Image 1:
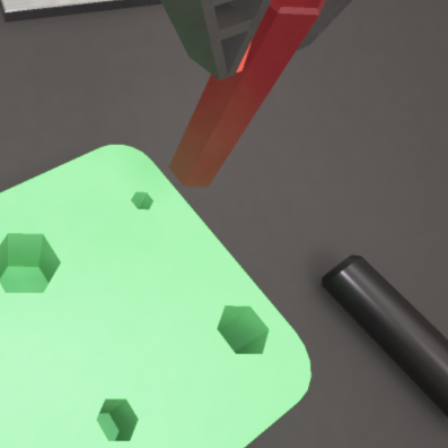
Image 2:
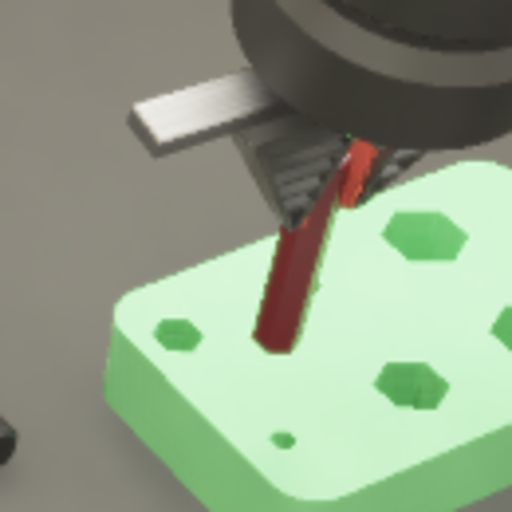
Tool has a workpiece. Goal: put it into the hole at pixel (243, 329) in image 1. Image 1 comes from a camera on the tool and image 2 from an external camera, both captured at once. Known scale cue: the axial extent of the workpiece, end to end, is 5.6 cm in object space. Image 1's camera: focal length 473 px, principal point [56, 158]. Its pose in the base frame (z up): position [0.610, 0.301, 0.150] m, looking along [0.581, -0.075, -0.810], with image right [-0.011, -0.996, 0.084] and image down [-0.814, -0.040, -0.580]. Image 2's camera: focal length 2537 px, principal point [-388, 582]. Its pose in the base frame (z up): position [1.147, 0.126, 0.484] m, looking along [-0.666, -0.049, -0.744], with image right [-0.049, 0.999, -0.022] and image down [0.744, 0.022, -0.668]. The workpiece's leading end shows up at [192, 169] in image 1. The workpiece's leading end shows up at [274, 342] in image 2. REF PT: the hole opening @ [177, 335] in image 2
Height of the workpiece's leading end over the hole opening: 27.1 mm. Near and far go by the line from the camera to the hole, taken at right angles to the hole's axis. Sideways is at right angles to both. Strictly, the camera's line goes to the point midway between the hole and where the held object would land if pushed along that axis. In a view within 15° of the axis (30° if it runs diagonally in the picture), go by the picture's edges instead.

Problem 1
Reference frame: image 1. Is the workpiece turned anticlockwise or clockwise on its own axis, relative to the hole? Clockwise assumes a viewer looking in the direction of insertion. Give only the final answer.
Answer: clockwise
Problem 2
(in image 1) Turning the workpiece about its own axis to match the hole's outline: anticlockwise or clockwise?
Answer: anticlockwise
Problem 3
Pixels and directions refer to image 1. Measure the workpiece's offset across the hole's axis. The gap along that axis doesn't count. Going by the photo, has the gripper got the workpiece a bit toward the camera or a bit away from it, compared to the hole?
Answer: A bit away from the camera, 10 mm.
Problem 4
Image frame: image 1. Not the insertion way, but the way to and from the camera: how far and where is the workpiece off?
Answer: 10 mm too far from the camera
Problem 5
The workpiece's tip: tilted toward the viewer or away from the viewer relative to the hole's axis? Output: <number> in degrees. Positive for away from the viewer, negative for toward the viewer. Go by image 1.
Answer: 5
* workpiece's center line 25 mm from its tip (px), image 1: [225, 109]
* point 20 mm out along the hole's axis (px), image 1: [278, 304]
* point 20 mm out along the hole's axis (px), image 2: [188, 277]
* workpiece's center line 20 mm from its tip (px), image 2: [292, 277]
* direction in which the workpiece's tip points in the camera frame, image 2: [-0.03, 0.72, 0.70]
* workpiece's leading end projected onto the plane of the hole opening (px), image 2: [256, 421]
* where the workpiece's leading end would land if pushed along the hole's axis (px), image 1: [163, 220]
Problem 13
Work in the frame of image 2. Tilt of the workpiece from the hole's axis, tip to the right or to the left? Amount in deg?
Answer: 2° left
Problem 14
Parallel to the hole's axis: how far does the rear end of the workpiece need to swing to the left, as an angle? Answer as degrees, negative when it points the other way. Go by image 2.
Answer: 2
